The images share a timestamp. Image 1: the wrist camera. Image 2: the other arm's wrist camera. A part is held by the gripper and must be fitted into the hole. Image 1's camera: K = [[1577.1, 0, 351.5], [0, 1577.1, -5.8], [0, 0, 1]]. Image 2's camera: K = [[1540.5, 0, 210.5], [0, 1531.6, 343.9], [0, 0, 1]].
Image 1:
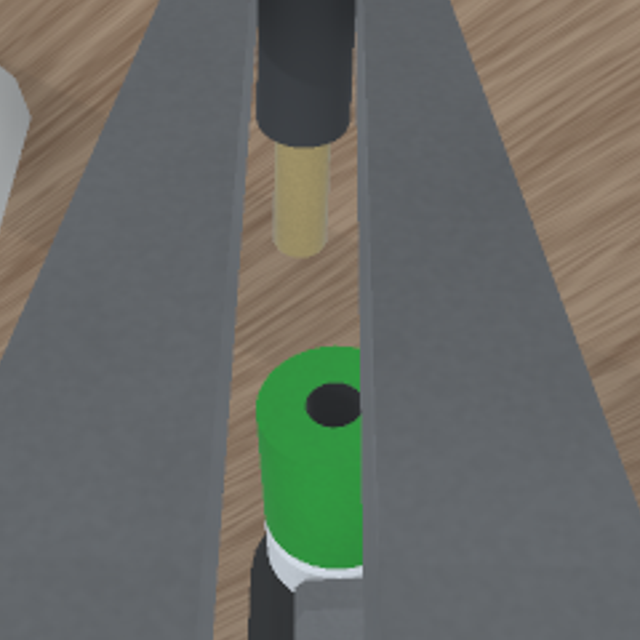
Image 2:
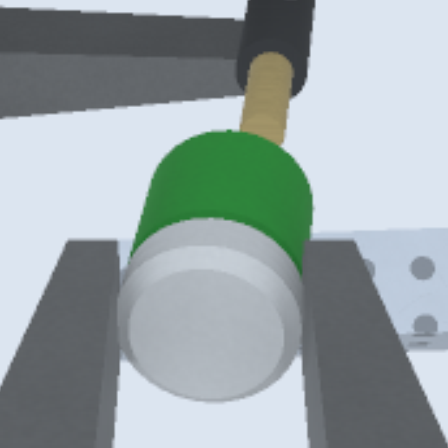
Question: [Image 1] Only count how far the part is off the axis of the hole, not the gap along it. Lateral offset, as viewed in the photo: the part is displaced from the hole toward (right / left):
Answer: Left
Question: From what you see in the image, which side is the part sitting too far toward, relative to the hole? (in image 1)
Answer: The left
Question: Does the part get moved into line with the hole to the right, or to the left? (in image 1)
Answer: right
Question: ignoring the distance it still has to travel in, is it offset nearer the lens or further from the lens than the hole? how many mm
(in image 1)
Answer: further from the lens, 2 mm
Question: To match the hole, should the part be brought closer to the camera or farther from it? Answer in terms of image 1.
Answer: Closer
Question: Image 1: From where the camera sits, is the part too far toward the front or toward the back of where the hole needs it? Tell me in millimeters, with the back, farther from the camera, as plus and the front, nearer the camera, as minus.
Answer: +2 mm
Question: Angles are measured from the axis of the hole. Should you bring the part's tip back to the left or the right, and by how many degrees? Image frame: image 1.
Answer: The right, 3.7°
